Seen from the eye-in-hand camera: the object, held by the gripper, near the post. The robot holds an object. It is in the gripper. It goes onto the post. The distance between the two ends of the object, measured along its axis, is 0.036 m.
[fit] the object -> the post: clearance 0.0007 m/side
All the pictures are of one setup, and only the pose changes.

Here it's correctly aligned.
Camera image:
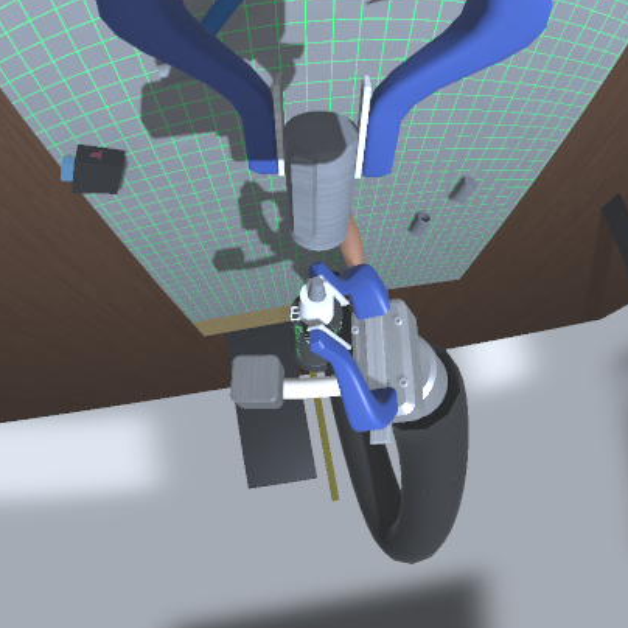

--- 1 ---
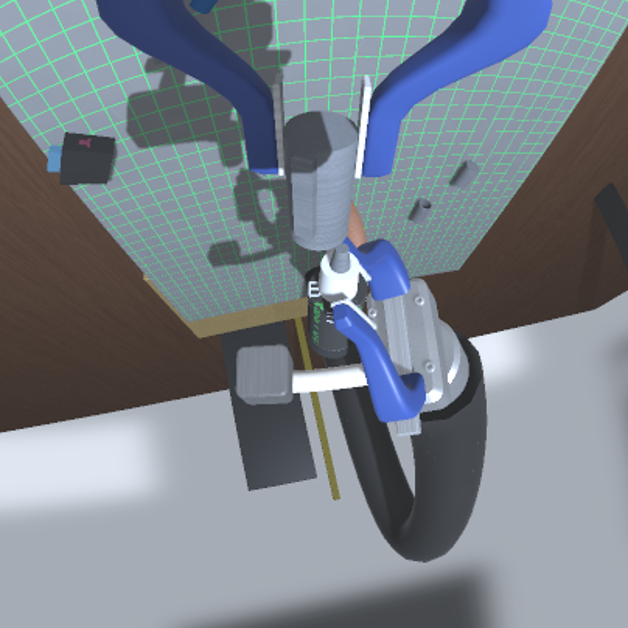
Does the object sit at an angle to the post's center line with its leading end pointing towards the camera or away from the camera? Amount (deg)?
0°
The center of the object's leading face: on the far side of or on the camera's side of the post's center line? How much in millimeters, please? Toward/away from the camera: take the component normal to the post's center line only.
far side, 1 mm

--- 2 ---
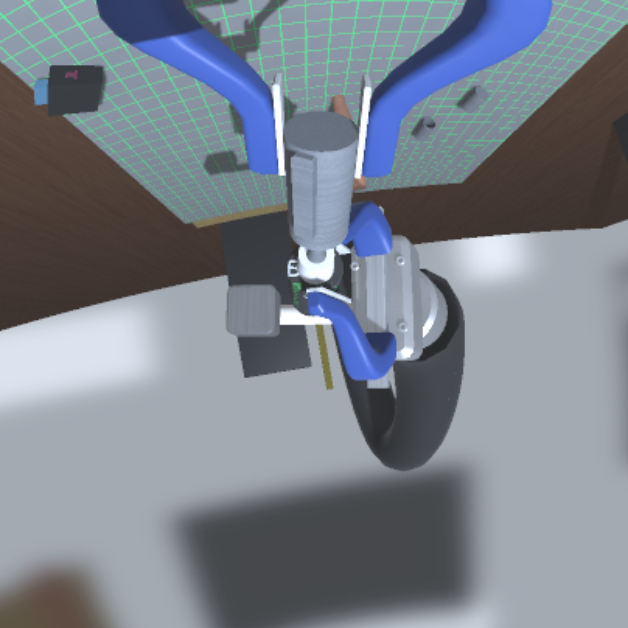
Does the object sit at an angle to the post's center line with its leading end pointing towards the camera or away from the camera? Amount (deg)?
towards, 16°
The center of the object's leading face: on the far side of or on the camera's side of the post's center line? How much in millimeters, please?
0 mm

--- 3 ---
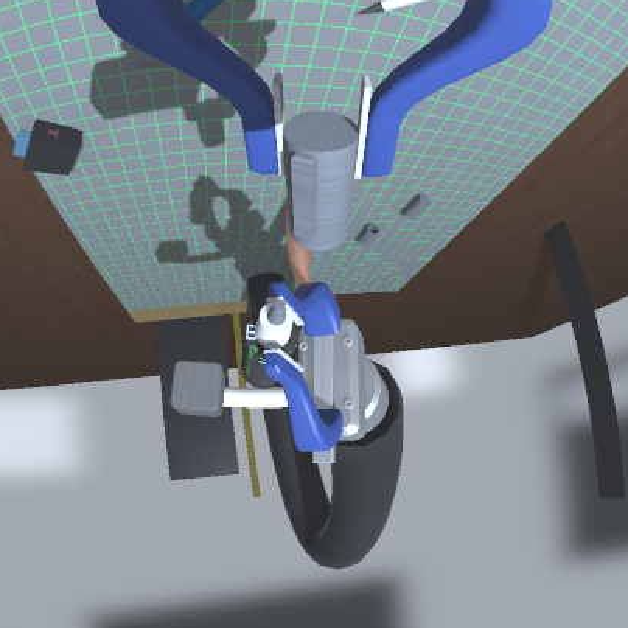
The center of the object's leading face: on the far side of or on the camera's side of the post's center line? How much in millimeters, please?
far side, 11 mm

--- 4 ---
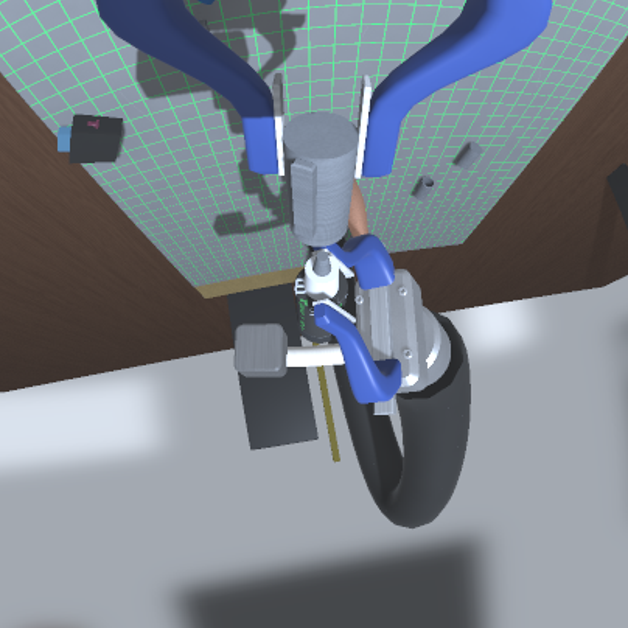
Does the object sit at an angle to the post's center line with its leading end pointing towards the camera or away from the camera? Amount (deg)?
0°
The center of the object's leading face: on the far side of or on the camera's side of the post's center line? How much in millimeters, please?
camera's side, 2 mm

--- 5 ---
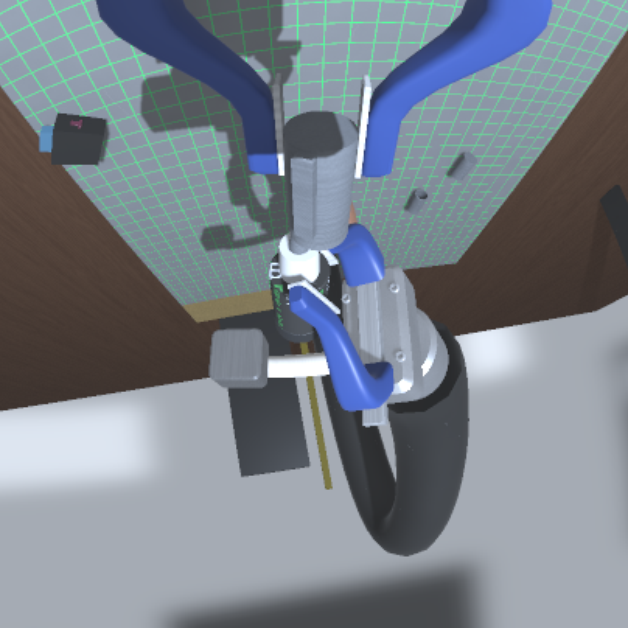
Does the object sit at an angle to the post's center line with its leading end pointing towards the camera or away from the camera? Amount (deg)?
towards, 2°
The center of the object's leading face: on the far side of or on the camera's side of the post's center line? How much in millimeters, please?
camera's side, 1 mm

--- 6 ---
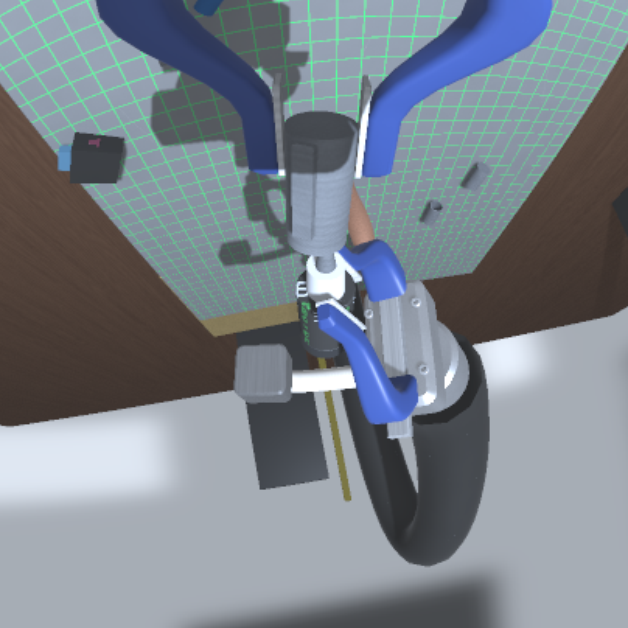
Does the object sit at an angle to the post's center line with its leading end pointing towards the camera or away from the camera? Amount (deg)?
towards, 10°
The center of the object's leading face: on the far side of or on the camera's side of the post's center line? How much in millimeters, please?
camera's side, 2 mm
